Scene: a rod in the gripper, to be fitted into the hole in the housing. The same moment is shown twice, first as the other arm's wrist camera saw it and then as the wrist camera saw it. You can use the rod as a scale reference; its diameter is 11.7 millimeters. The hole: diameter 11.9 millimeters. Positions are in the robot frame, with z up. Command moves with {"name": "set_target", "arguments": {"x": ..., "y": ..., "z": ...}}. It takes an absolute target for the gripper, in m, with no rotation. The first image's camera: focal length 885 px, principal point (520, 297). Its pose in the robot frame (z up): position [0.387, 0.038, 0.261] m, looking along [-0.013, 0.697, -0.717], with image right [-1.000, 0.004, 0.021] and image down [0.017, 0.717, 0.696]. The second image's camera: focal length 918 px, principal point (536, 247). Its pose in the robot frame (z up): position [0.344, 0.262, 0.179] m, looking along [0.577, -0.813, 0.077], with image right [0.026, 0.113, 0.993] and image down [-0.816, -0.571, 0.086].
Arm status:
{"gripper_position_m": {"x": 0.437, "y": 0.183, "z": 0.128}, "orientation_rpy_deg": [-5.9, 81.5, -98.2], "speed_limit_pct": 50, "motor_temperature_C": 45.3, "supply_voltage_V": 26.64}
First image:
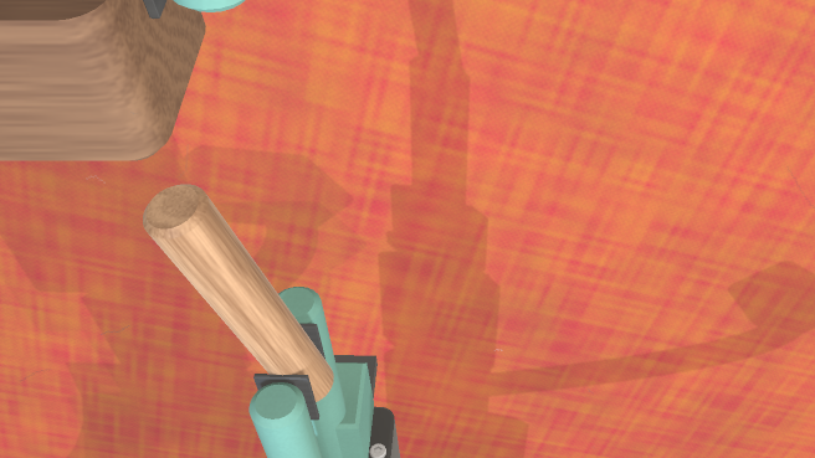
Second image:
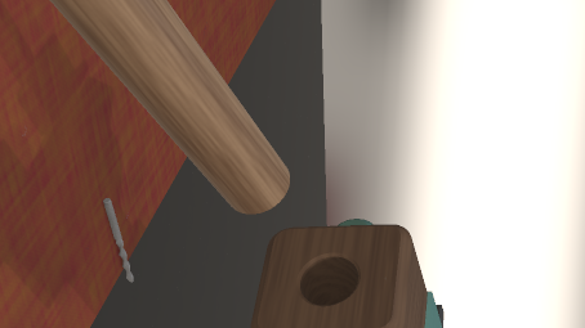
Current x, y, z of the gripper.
{"x": 0.437, "y": 0.183, "z": 0.128}

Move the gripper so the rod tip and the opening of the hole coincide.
{"name": "set_target", "arguments": {"x": 0.437, "y": 0.155, "z": 0.138}}
